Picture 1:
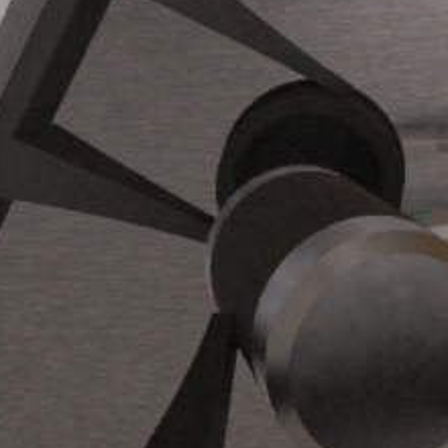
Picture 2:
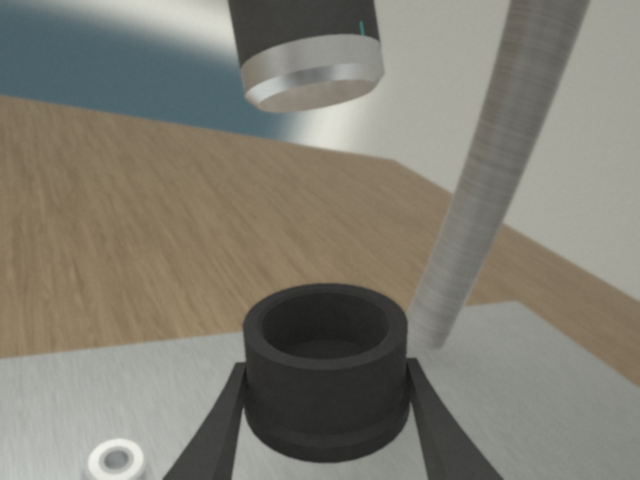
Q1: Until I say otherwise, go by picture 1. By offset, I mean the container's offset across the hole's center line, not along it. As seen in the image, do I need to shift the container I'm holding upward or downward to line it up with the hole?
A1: downward
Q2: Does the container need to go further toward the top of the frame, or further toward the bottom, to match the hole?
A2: Further toward the bottom
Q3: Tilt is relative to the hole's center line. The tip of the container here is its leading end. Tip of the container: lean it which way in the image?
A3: Right
